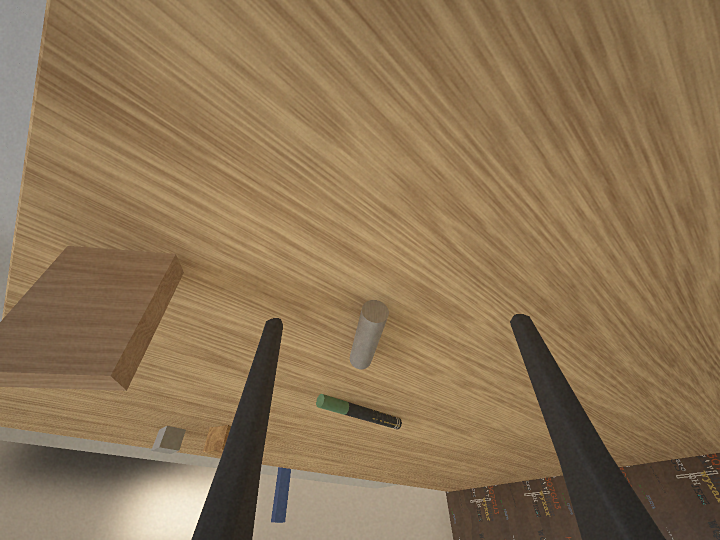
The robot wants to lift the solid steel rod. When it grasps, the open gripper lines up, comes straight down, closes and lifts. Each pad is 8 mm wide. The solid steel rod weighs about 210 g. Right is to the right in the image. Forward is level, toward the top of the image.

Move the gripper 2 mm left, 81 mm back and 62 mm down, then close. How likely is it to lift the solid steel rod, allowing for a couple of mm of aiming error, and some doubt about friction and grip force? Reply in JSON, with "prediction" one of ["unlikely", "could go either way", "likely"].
{"prediction": "could go either way"}
